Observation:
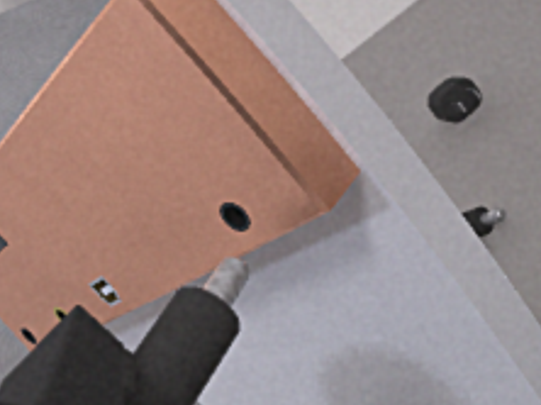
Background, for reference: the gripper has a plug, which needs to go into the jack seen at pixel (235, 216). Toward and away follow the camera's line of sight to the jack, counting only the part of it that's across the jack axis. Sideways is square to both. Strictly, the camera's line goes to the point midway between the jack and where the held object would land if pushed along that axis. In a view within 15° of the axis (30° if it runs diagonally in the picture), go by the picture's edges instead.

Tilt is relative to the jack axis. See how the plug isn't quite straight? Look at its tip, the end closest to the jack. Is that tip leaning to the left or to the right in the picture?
Left
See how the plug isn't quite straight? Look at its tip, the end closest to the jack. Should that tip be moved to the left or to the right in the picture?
Right
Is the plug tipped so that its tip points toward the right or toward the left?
Its tip points toward the left.
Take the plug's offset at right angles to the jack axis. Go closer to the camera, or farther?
Farther.
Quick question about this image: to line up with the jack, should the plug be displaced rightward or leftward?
It should be displaced leftward.
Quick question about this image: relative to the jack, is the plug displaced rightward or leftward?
It's displaced rightward.
